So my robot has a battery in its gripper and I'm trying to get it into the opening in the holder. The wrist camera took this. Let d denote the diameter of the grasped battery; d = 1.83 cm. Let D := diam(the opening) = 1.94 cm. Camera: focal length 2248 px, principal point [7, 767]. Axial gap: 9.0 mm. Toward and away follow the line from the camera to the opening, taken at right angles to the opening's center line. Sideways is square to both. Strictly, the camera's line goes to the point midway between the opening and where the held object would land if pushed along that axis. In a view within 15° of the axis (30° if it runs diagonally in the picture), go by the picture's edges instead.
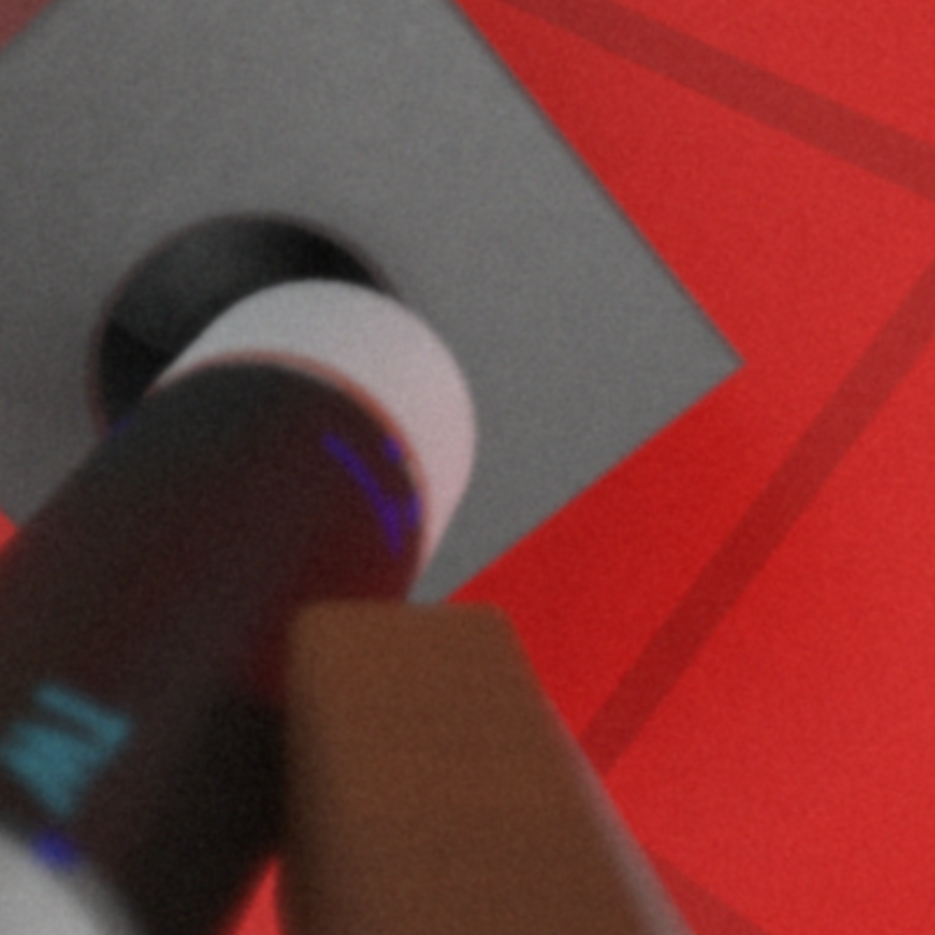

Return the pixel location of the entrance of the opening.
[249, 374]
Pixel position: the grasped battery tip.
[322, 430]
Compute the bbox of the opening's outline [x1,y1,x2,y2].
[98, 224, 402, 515]
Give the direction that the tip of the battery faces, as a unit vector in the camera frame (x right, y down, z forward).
[0.34, -0.44, 0.83]
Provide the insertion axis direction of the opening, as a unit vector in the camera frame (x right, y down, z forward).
[0.00, -0.48, 0.88]
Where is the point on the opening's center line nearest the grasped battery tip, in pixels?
[264, 423]
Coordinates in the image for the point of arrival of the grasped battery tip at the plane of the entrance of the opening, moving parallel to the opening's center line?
[305, 381]
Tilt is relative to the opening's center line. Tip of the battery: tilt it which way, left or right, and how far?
18.6° to the left
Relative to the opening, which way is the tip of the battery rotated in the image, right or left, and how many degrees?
Right, 18.6 degrees
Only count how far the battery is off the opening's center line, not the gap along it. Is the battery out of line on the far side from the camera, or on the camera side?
On the far side from the camera, 1.6 mm.
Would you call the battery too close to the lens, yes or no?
No
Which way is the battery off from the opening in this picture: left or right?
right
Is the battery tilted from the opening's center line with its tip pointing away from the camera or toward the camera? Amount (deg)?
Away, 7.6°
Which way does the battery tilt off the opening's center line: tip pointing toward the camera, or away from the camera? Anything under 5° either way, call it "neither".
Away
